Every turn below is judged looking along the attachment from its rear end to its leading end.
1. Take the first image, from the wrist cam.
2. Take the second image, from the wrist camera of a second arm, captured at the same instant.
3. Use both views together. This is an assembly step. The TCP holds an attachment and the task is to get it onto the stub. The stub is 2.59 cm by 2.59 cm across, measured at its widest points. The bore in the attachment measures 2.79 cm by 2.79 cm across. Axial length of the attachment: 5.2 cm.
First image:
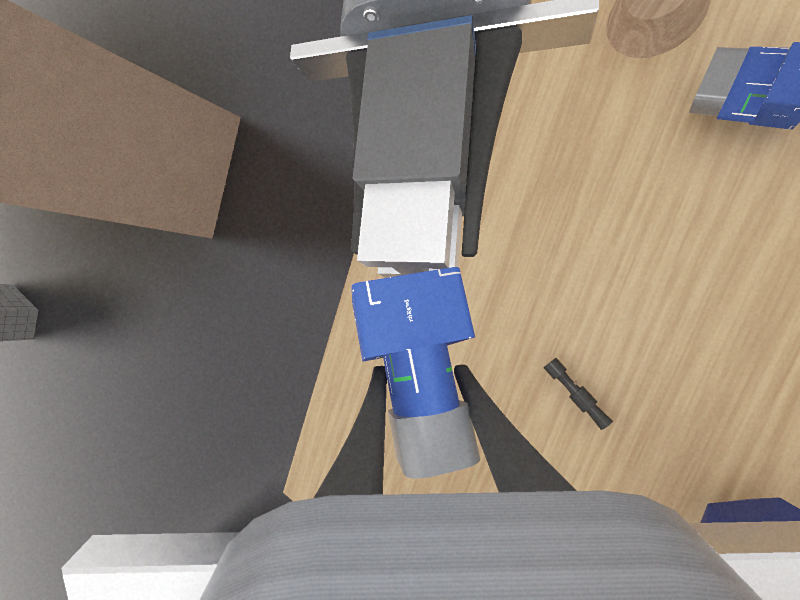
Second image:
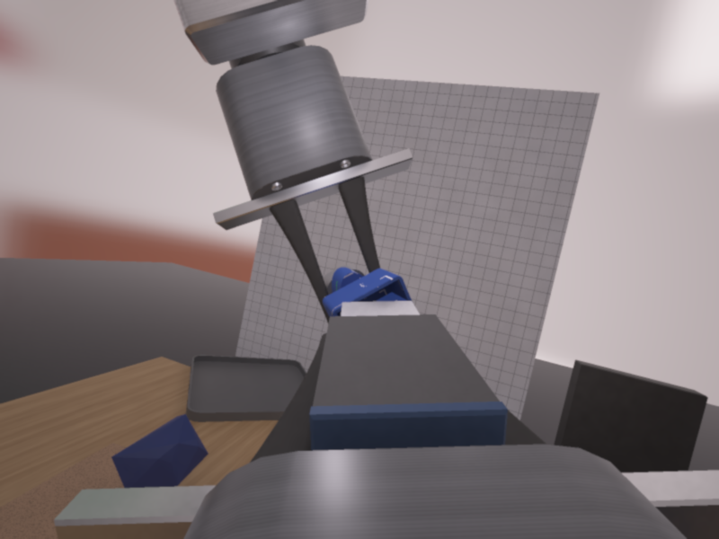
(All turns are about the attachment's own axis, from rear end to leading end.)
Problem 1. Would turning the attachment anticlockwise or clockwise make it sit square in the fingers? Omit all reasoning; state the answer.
Anticlockwise
